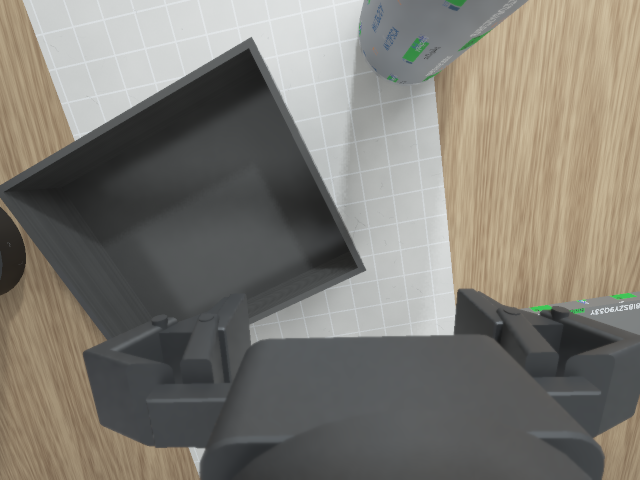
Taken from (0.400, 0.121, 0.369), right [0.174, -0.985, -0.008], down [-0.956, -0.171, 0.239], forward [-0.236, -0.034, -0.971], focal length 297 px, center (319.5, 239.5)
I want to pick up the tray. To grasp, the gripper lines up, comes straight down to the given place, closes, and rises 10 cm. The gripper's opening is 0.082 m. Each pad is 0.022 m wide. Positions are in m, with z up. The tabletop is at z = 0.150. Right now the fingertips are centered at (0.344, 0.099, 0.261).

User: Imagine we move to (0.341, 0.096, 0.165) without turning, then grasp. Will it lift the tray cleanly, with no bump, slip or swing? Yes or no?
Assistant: No

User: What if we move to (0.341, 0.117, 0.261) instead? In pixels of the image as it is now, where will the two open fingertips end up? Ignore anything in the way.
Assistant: (205, 321) and (409, 317)

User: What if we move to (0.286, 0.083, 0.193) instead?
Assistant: (286, 350) and (408, 348)
